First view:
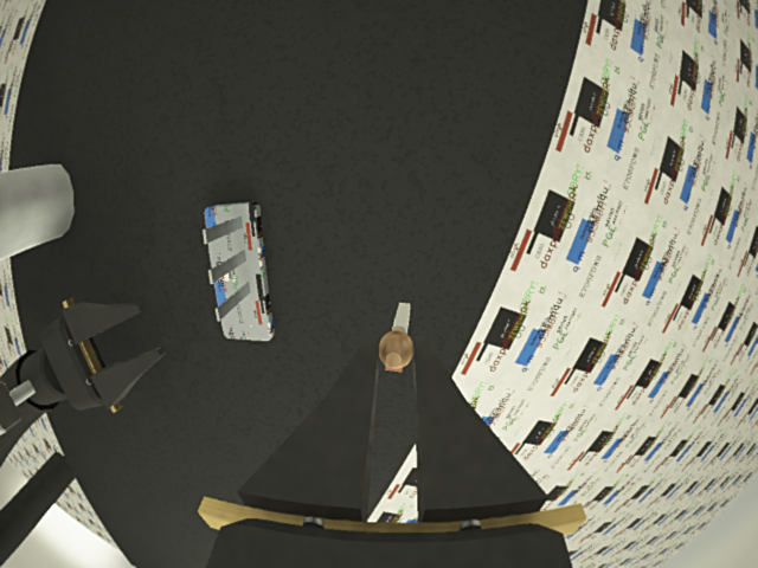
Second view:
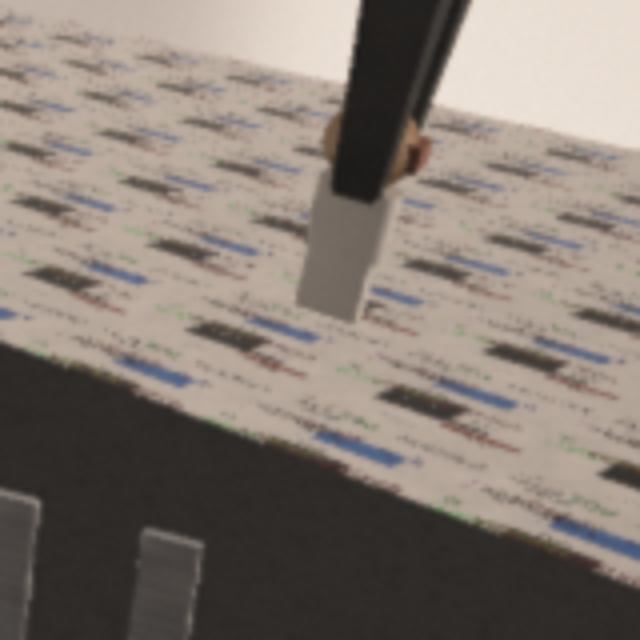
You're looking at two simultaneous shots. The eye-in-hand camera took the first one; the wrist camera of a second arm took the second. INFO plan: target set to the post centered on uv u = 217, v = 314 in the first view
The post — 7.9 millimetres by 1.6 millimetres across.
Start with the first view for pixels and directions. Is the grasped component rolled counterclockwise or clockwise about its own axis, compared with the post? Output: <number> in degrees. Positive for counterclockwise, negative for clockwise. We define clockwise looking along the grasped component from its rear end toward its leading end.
-4
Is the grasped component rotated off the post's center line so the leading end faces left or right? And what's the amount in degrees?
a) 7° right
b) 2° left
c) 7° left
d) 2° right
a
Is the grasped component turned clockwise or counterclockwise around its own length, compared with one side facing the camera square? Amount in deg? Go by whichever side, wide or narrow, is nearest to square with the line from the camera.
Counterclockwise, 6°
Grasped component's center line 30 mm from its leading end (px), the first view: x=396, y=347
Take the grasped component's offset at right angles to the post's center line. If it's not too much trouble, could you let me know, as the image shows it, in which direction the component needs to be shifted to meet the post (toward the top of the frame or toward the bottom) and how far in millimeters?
Toward the bottom of the frame, 5.8 mm
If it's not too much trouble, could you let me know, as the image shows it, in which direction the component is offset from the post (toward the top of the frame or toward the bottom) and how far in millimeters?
Toward the top of the frame, 5.8 mm
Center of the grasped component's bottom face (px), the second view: x=328, y=309
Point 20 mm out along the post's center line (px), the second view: x=195, y=391
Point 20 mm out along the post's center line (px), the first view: x=200, y=330
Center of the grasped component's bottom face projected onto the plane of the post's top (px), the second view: x=326, y=321
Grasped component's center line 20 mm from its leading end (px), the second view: x=354, y=208
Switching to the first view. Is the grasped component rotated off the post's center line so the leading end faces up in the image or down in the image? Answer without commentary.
Up
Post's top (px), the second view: x=173, y=537
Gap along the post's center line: 2.3 mm
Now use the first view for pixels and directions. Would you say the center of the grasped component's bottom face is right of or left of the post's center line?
Right
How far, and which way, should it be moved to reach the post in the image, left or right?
105.4 mm left
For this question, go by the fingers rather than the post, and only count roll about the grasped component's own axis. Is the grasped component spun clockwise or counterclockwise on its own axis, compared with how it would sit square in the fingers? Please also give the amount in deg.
Clockwise, 4°
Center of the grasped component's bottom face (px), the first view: x=403, y=313
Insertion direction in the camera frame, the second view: [-0.10, 0.89, 0.45]
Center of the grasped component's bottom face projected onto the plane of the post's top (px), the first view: x=403, y=311
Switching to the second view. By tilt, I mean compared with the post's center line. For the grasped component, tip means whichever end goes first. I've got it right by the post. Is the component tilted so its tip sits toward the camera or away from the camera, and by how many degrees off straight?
Tip away from the camera, 8°
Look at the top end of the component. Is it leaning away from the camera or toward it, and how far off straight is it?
Toward the camera, 8 degrees
